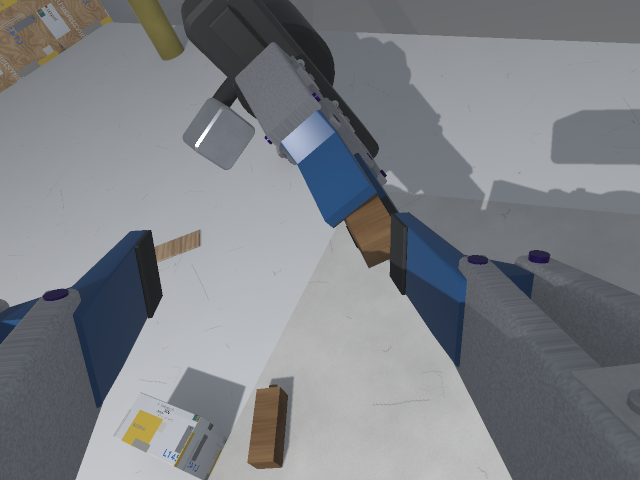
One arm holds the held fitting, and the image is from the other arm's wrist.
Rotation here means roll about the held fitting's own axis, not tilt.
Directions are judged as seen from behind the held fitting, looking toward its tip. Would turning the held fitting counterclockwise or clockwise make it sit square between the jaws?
Clockwise

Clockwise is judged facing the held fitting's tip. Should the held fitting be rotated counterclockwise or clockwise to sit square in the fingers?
Counterclockwise

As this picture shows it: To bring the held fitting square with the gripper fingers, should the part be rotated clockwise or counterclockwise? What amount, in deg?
19.5° counterclockwise

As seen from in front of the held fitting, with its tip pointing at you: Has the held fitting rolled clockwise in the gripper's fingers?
Yes
